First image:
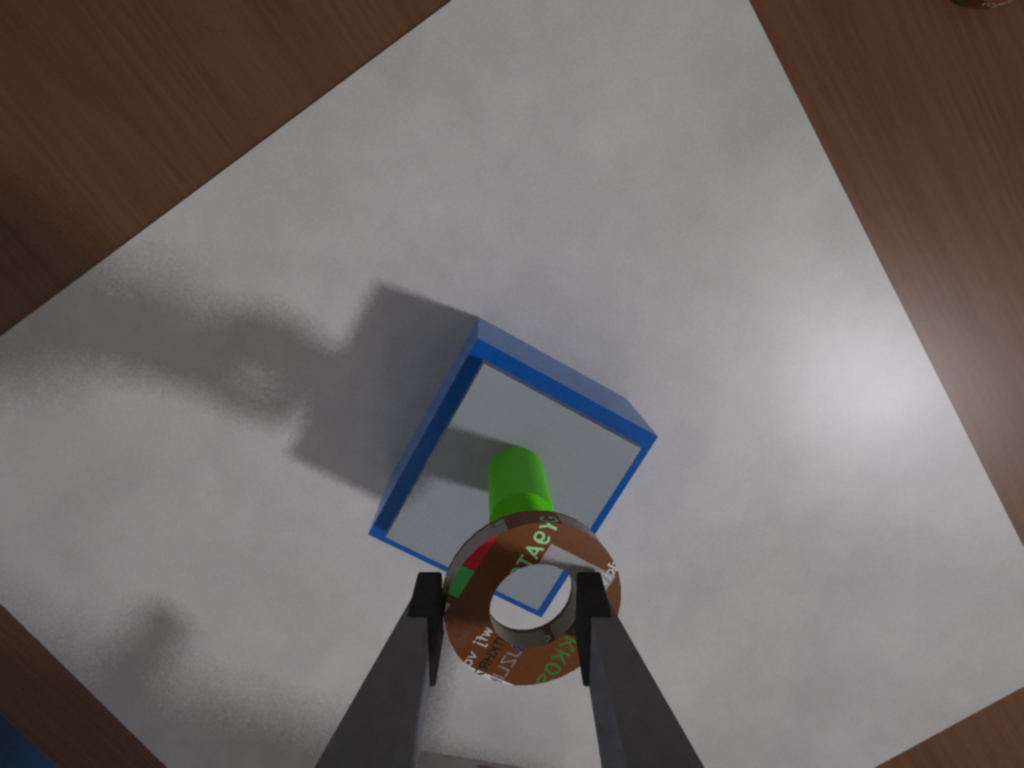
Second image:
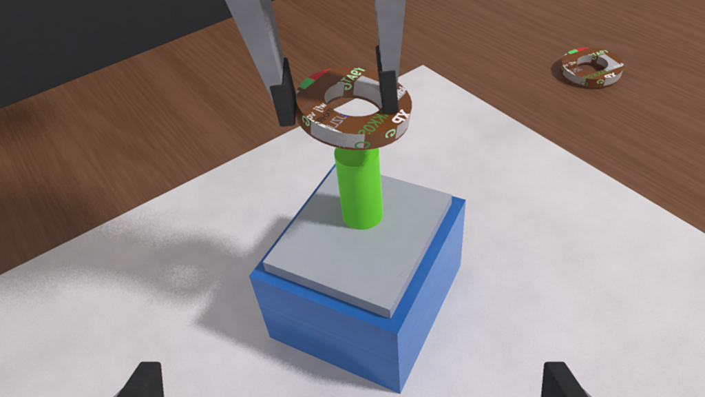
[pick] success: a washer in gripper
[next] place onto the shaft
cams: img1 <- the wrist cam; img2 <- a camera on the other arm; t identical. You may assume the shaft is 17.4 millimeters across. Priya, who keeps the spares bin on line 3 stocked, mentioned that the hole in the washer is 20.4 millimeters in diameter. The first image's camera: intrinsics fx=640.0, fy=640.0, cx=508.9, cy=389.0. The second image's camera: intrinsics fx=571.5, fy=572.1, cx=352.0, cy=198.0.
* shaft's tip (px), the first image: (522, 523)
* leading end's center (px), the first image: (528, 590)
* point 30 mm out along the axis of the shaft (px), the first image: (530, 586)
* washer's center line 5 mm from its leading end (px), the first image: (533, 602)
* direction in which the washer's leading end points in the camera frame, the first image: [-0.20, -0.23, 0.95]
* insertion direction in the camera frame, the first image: [-0.04, -0.25, 0.97]
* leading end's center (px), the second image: (352, 114)
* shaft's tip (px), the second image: (356, 151)
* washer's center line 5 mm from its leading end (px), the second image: (353, 102)
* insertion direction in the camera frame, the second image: [0.08, 0.71, 0.70]
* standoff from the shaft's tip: 22.0 mm
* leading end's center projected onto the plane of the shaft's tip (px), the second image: (357, 161)
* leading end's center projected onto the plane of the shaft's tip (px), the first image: (522, 544)
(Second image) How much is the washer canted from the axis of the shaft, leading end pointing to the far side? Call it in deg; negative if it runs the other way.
0
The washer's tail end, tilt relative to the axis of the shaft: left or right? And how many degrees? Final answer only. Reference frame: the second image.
right, 9 deg
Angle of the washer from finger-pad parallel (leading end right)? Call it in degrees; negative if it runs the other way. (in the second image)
-12
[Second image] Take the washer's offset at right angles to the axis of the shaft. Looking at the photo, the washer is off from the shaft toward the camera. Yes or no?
Yes
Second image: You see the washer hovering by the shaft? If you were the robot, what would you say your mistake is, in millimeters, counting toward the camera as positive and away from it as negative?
+5.9 mm
